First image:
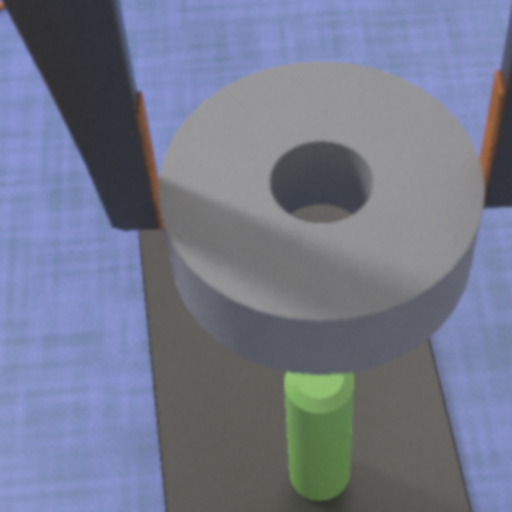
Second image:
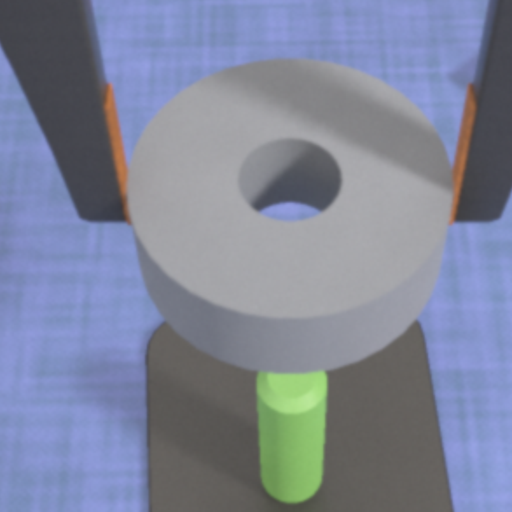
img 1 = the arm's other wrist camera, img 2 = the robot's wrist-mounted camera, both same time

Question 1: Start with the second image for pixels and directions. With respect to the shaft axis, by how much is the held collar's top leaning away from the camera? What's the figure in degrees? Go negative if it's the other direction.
0
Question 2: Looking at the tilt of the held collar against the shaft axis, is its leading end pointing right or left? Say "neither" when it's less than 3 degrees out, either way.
neither
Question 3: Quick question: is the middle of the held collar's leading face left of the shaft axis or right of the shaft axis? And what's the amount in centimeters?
0.03 cm left
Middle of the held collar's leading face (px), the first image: (321, 243)
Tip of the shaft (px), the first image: (319, 376)
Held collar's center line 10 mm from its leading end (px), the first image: (321, 204)
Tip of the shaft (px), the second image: (291, 376)
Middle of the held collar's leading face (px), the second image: (290, 241)
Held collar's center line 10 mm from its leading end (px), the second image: (290, 201)
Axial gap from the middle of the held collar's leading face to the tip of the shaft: 4.26 cm
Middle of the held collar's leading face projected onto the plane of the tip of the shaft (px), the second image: (290, 377)
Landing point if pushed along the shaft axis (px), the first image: (321, 376)
